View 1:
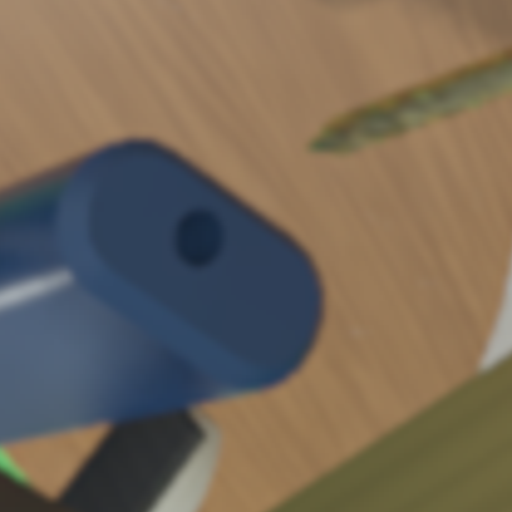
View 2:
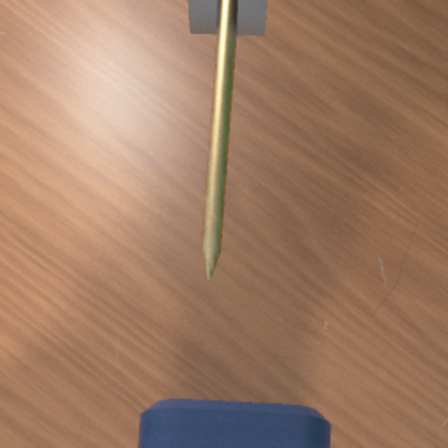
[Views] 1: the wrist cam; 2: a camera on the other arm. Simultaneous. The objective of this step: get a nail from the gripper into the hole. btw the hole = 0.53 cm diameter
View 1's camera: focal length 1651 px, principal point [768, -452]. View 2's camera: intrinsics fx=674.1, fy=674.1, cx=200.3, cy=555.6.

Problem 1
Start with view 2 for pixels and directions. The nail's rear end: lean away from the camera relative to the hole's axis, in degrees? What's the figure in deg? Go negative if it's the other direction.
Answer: 1.6
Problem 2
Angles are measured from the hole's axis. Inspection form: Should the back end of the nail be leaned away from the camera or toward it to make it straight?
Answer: The back end should be leaned 1.6° toward the camera.
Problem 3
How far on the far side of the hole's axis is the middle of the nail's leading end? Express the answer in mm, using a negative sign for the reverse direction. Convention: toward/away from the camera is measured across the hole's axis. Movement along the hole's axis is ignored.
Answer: 2.5
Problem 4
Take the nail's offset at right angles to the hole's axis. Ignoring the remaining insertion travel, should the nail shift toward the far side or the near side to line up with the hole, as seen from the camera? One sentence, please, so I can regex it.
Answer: It should shift toward the near side.
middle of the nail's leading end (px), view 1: [308, 147]
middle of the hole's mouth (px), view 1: [199, 237]
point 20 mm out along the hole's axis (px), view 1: [313, 201]
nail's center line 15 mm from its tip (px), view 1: [409, 109]
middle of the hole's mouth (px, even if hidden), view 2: [223, 411]
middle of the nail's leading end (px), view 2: [208, 280]
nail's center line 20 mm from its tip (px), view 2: [217, 166]
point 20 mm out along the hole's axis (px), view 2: [231, 290]
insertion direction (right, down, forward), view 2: [-0.06, 1.00, -0.03]
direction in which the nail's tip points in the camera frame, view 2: [-0.07, 1.00, -0.06]
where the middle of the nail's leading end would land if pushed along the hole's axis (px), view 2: [200, 413]
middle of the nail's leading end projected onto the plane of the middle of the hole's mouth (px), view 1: [180, 193]
